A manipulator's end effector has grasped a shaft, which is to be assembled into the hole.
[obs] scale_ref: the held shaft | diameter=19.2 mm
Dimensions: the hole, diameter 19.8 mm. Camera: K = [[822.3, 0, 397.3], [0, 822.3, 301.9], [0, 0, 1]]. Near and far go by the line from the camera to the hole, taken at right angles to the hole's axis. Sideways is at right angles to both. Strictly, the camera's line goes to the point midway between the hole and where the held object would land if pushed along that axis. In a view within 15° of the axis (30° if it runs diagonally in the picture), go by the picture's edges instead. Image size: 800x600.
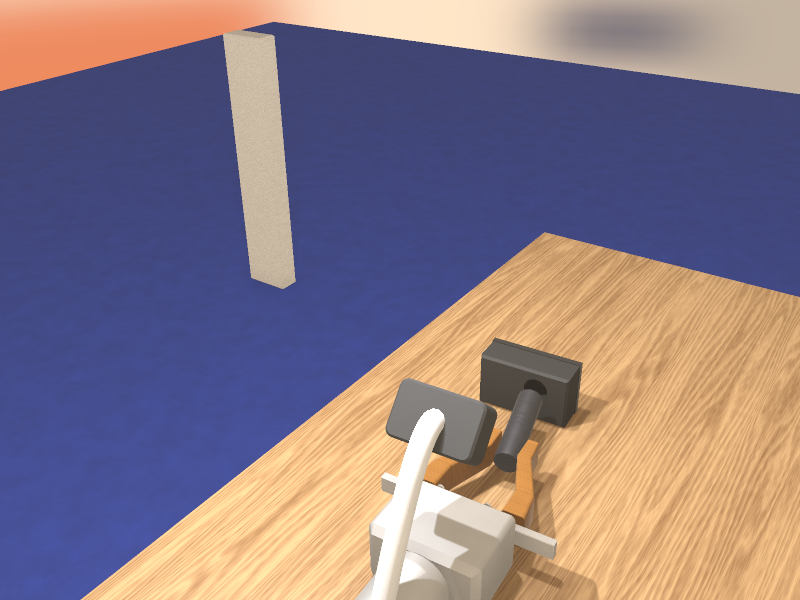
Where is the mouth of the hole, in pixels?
[535, 390]
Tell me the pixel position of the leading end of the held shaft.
[530, 398]
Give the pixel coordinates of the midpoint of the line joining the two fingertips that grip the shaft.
[514, 445]
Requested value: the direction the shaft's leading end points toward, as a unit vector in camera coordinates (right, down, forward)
[0.37, -0.57, 0.74]
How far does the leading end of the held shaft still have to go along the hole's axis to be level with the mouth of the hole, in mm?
12.7 mm
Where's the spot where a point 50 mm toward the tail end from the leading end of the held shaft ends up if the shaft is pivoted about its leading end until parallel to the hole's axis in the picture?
[504, 433]
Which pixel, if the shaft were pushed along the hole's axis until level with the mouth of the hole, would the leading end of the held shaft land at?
[536, 390]
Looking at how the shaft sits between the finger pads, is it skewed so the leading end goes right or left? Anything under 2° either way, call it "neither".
Left
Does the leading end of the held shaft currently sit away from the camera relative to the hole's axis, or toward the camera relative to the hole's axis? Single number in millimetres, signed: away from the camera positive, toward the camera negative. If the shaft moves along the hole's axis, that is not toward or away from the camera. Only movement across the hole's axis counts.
-0.6
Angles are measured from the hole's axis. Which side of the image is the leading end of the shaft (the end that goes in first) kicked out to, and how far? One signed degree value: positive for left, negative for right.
11.1°
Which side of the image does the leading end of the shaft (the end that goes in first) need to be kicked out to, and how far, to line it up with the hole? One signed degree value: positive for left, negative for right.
-11.1°
